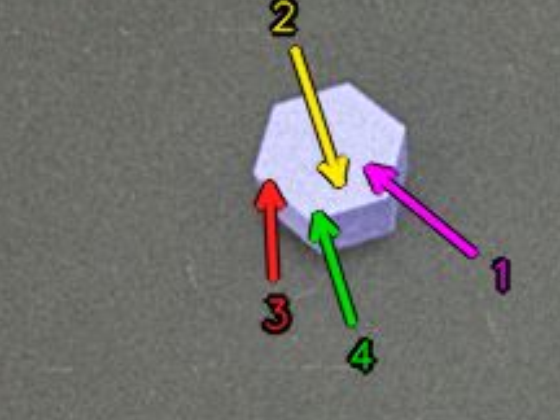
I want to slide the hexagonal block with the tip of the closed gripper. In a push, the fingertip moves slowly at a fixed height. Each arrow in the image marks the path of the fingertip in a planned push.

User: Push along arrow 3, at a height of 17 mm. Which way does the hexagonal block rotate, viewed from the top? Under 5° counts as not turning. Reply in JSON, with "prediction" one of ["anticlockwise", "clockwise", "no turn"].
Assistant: {"prediction": "clockwise"}

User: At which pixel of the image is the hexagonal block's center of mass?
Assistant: [334, 169]

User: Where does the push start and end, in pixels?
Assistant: From [273, 278] to [269, 185]
